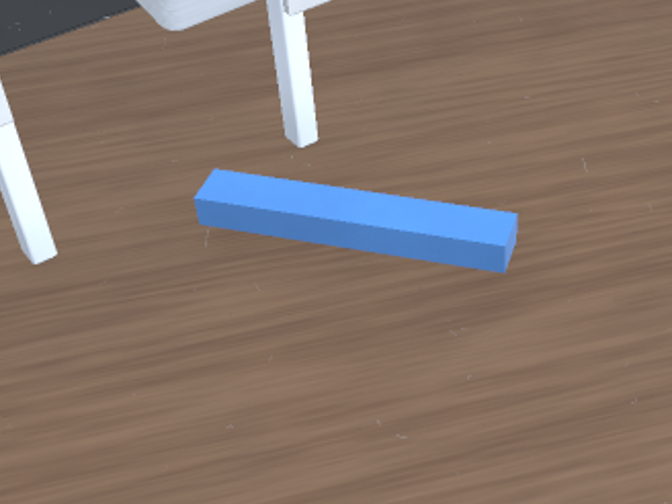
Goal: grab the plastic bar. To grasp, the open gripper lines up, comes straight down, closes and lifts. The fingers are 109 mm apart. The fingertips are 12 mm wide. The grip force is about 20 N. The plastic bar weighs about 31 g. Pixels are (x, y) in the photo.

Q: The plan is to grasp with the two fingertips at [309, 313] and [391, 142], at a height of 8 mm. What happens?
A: It's held firmly, and lifts cleanly.
